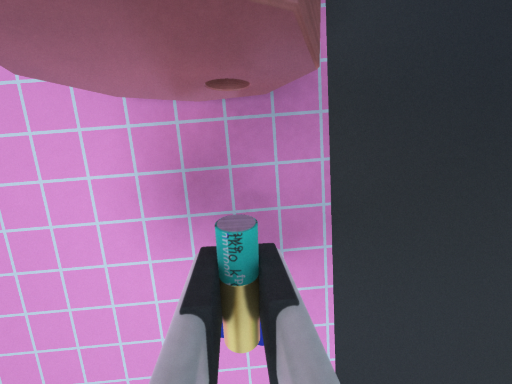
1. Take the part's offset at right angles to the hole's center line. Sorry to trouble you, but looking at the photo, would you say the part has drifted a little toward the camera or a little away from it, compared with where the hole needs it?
toward

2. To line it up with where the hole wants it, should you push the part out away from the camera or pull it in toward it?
Push out

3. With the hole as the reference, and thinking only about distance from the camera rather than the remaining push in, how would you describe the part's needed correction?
Further from the camera

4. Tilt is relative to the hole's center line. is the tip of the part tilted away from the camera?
no

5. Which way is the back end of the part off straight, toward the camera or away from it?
Away from the camera, by 9°.

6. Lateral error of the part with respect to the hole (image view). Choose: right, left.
Right

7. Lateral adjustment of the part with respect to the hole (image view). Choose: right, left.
Left
